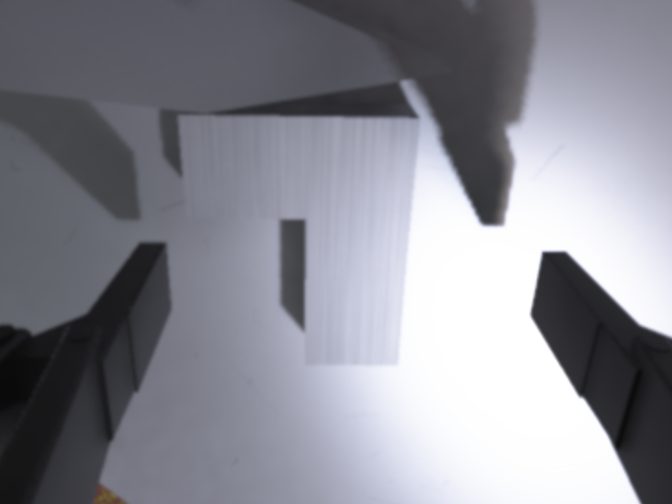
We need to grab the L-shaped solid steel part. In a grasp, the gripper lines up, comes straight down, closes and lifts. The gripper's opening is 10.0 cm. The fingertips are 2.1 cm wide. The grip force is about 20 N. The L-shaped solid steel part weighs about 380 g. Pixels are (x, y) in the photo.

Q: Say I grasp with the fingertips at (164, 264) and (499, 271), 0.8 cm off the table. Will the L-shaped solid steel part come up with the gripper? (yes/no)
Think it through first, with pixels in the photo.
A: Way in: clear.
The fingers overlap it by 0.7 cm from their tips.
Width at the pads: 3.0 cm
Once gripped, the pads press on it head-on.
Weight: about 380 g
Center of mass: (324, 217), 1.9 cm horizontally from the middle of where it's gripped
The pads can hold that.
Answer: yes
